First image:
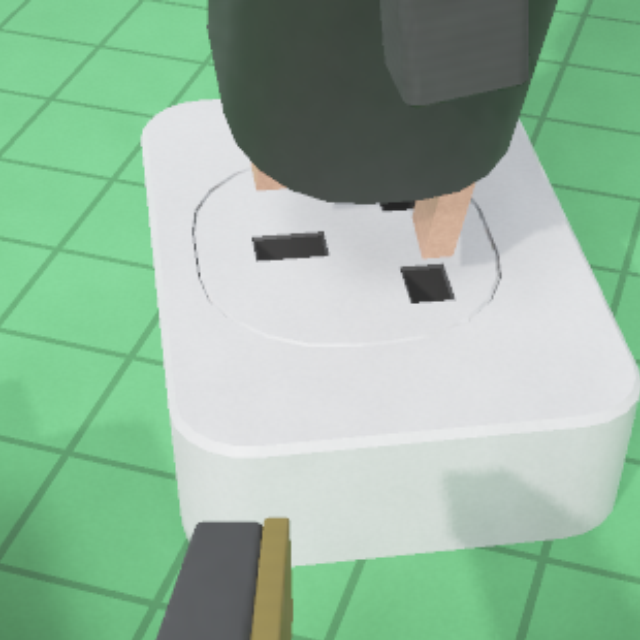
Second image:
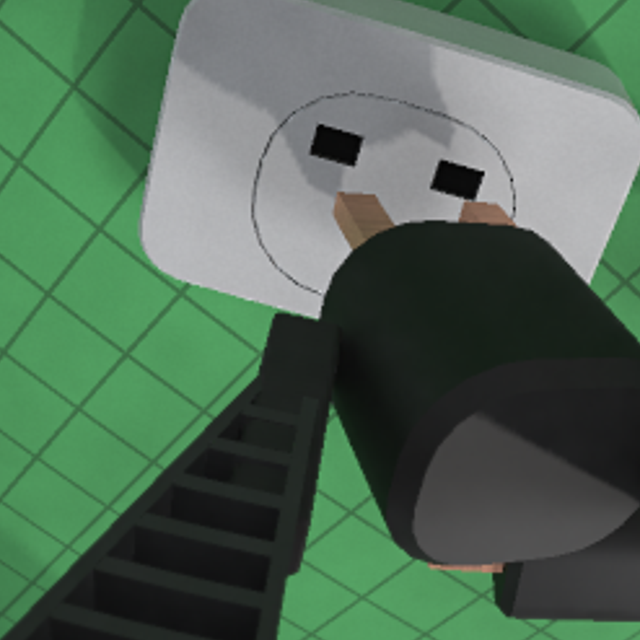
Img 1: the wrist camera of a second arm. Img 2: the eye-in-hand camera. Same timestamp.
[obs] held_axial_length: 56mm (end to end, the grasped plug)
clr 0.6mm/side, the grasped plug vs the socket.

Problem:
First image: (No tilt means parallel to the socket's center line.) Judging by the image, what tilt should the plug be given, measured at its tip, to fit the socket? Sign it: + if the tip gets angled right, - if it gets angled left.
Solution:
6°

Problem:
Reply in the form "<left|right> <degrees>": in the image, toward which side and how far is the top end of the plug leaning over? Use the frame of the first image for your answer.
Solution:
right 6

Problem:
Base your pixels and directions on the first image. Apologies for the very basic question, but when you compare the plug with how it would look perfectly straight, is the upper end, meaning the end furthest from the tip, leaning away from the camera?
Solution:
No

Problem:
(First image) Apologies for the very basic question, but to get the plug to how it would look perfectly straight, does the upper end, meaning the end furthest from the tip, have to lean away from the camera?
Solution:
Yes

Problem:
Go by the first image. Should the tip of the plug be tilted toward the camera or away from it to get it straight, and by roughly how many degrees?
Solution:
Toward the camera, 20°

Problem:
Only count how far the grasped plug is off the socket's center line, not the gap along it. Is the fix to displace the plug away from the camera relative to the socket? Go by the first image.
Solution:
Yes

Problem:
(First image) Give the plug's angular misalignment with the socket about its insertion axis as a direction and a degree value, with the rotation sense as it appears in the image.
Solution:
anticlockwise 3 deg

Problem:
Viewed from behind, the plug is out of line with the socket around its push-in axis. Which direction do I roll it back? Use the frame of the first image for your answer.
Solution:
Clockwise

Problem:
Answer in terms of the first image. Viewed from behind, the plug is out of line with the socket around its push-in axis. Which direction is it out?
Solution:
Counterclockwise
